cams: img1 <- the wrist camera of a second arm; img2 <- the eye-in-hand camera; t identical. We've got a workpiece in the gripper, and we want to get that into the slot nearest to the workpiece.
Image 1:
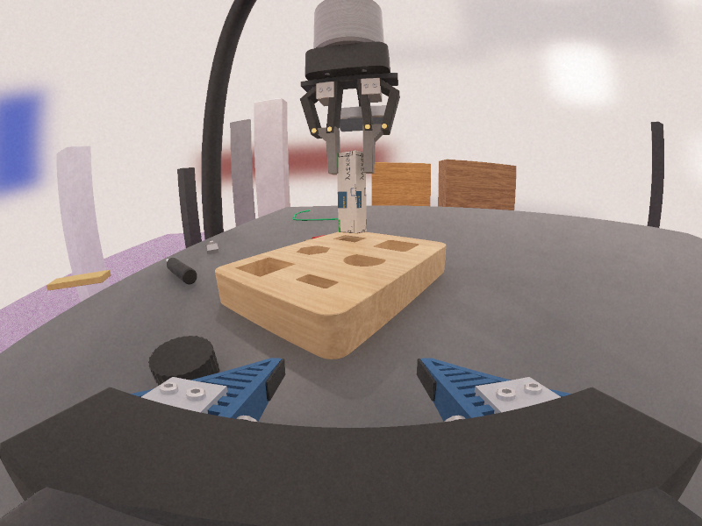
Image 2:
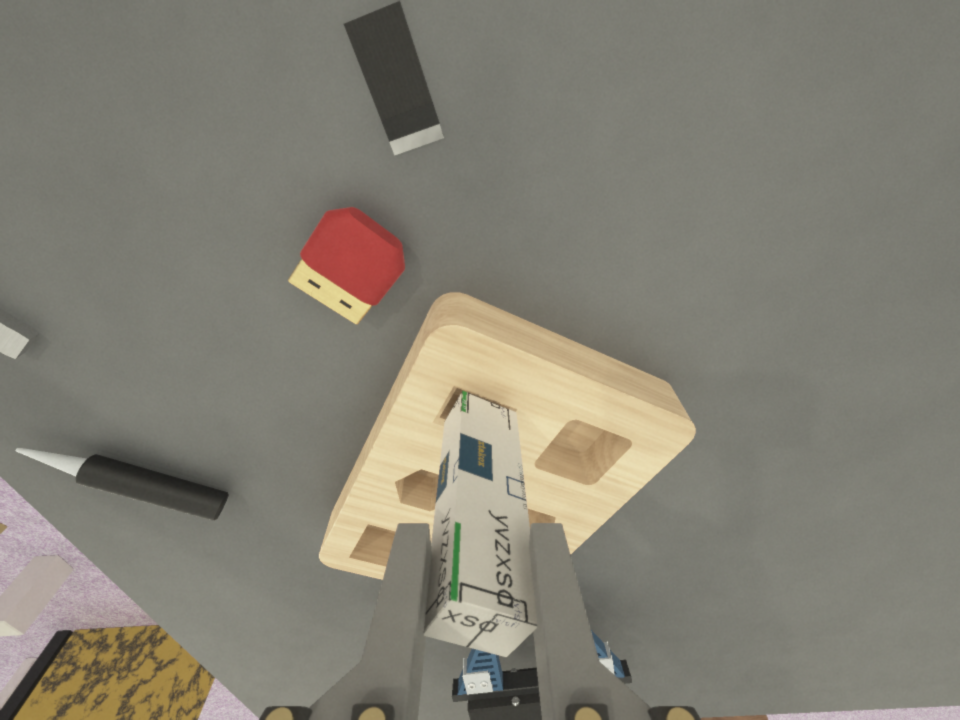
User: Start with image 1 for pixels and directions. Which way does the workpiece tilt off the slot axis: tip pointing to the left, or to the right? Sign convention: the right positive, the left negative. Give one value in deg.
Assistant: 0
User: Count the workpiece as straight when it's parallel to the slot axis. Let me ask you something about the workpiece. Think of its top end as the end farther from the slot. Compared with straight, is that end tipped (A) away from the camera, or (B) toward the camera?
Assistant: A
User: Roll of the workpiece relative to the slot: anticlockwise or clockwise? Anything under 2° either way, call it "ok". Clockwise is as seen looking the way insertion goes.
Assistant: ok
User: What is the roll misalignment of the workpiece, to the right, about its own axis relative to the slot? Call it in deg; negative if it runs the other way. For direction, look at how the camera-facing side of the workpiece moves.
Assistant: 0
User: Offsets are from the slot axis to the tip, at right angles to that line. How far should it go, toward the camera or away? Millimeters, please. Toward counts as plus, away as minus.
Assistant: +4.1 mm
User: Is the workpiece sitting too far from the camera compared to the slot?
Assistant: Yes
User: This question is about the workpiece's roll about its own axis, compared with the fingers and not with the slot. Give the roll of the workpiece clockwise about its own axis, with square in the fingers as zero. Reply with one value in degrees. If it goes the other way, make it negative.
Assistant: 27
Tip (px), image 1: (352, 232)
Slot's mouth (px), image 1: (349, 238)
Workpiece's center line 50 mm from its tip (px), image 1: (351, 179)
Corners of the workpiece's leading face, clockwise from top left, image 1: (338, 232), (348, 230), (366, 231), (357, 233)
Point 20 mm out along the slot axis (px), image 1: (349, 217)
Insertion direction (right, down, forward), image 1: [0.02, 0.95, 0.30]
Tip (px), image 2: (480, 416)
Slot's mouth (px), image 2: (474, 415)
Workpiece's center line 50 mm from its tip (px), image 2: (480, 531)
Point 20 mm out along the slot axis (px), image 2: (474, 455)
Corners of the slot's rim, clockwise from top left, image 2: (456, 391), (510, 410), (490, 438), (439, 420)
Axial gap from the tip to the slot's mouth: 5.3 mm
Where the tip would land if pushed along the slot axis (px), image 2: (480, 406)
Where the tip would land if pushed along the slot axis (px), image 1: (352, 237)
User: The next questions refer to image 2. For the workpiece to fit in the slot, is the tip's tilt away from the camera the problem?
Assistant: Yes
